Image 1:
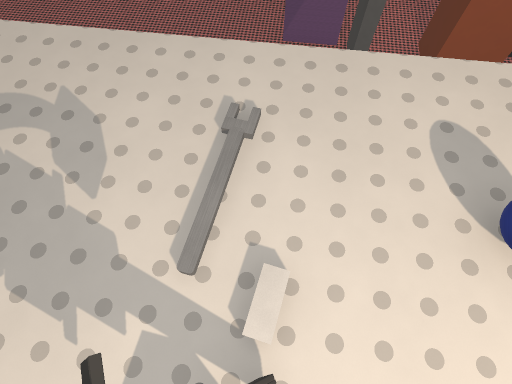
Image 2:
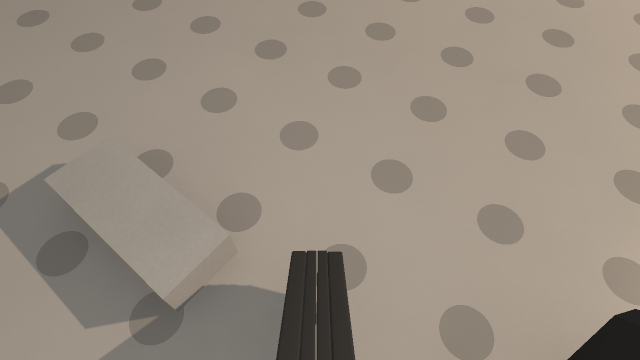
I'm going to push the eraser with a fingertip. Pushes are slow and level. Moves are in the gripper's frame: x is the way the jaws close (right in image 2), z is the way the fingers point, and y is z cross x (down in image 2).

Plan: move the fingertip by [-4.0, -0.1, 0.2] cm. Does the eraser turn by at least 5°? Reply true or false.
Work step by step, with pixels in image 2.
The push goes from [316, 277] to [154, 266].
In image 2, it goes mostly left.
The center of mass is at [141, 215].
The push's line passes below the center of mass.
Pushing left, below the center of mass, turns it clockwise.
Answer: true

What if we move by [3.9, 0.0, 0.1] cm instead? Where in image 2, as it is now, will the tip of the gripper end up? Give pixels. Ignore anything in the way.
[475, 276]
